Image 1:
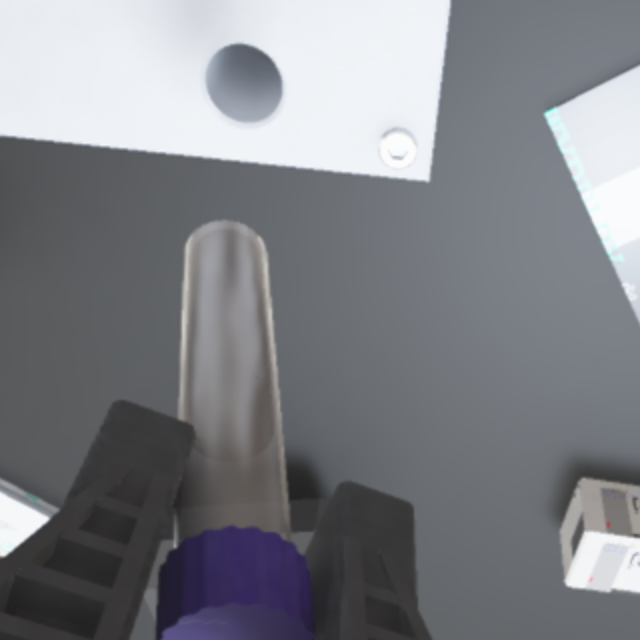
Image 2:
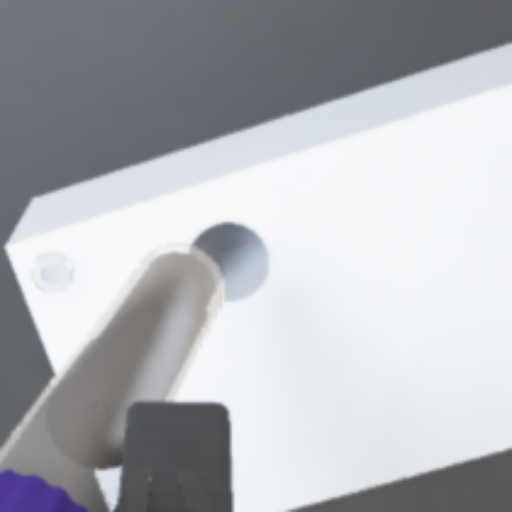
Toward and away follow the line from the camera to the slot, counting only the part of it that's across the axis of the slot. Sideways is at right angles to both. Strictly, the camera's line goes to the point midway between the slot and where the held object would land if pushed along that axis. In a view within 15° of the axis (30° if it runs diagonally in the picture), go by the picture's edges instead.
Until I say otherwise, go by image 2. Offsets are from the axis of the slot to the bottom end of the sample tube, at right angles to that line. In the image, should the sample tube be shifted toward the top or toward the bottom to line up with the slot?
Toward the bottom
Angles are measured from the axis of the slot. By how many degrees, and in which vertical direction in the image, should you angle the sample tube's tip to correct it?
3° down
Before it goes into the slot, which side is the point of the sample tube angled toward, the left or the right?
It's angled toward the right.
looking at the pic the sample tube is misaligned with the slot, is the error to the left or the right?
to the left
